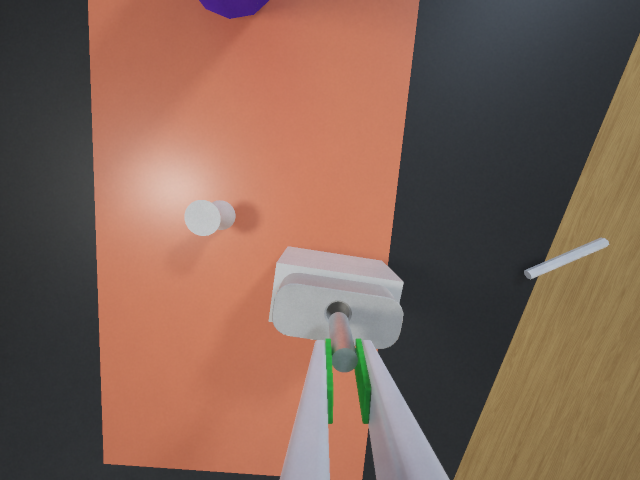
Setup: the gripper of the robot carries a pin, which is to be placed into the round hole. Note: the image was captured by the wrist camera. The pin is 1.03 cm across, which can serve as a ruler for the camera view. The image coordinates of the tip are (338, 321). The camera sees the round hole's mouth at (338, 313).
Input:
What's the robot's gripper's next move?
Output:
It's lined up and straight, so guide it straight in.
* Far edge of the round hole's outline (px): (339, 324)
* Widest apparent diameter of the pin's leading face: 20 px
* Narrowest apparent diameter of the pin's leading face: 19 px
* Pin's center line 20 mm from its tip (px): (341, 341)
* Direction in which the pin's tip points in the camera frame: [0.00, -0.14, 0.99]
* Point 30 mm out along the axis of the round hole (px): (342, 341)
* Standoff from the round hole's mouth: 10.3 mm
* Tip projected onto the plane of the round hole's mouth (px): (337, 313)
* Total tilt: 0°
